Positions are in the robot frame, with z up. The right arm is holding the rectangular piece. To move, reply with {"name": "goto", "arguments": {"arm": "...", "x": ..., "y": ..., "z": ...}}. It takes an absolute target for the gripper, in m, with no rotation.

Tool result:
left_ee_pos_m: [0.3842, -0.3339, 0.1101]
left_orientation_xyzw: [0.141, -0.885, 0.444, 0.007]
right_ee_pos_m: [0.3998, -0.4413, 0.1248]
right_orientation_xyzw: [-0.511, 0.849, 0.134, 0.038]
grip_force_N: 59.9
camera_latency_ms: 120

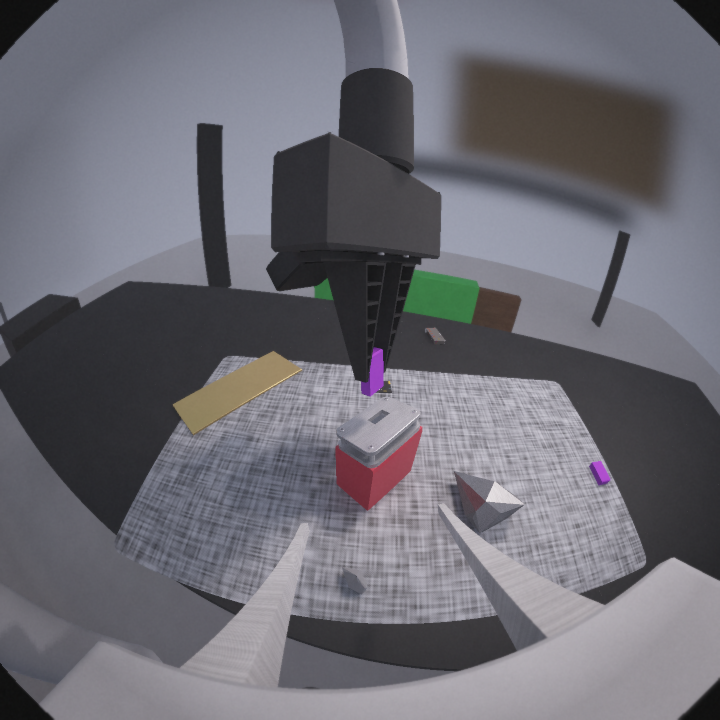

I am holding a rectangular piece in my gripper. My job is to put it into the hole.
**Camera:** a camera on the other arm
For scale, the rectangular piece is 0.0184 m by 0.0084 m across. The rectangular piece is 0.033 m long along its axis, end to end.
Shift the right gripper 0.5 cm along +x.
{"name": "goto", "arguments": {"arm": "right", "x": 0.4048, "y": -0.4413, "z": 0.1248}}
